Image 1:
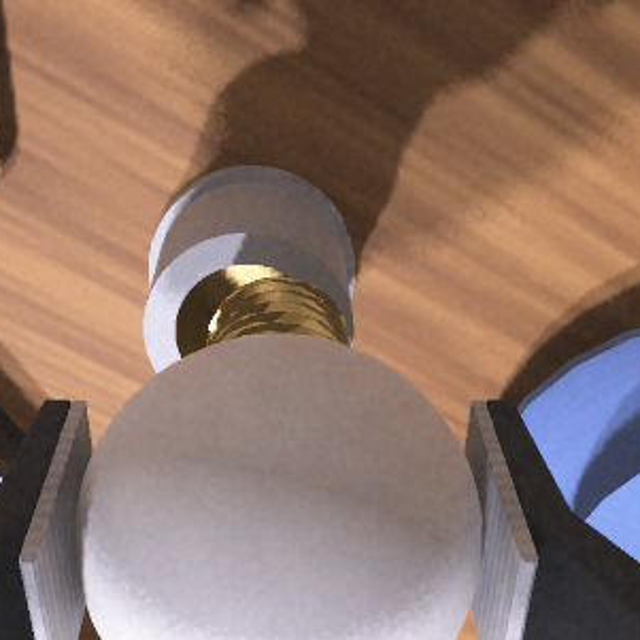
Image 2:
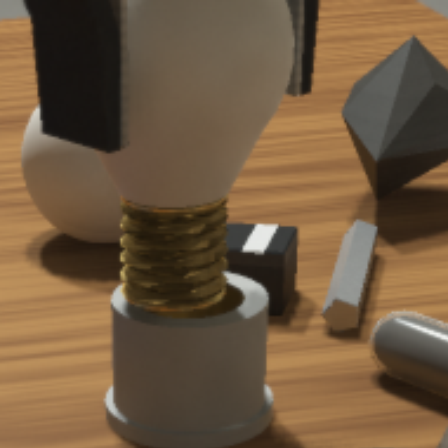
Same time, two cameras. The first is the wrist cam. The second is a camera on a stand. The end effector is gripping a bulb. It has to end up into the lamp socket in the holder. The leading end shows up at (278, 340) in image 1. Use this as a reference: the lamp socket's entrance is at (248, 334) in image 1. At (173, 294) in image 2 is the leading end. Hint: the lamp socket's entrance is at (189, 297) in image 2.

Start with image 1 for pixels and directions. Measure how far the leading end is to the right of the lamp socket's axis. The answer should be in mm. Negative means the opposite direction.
+5
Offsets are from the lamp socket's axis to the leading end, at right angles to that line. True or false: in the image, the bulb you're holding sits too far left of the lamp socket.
False
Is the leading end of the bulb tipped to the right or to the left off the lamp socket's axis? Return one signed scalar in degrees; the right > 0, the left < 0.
0
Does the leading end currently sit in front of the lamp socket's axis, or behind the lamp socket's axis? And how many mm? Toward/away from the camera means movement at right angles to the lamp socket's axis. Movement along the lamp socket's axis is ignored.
0 mm
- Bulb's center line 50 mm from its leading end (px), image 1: (278, 502)
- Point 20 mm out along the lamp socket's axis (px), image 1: (245, 388)
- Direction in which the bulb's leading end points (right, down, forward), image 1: [0.00, -0.59, 0.81]
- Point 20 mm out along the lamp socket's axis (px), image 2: (190, 218)
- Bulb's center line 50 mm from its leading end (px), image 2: (174, 85)
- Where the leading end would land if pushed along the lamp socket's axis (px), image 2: (173, 303)
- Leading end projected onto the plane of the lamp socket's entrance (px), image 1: (278, 334)
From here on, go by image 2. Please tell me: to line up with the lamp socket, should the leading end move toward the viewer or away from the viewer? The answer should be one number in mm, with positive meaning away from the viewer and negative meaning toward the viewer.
+4
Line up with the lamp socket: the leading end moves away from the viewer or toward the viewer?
Away
